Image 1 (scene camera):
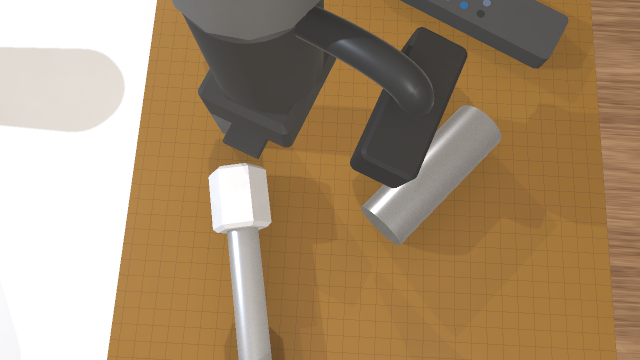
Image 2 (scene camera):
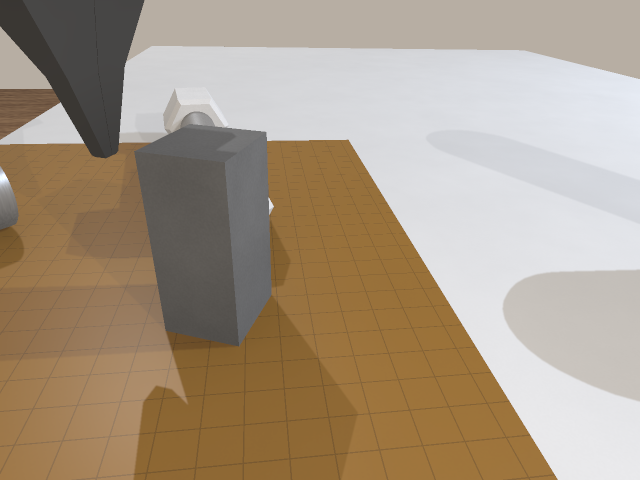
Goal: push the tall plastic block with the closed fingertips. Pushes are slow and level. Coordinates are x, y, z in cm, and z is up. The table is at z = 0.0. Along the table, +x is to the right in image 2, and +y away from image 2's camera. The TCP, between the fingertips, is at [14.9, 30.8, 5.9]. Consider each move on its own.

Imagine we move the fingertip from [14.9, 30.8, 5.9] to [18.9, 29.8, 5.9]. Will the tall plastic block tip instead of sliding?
Yes

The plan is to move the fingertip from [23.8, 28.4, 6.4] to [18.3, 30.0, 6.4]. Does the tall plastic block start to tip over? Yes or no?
Yes

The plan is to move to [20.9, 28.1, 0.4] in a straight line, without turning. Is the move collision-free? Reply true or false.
false

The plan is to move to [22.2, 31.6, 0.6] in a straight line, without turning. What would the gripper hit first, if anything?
The tall plastic block
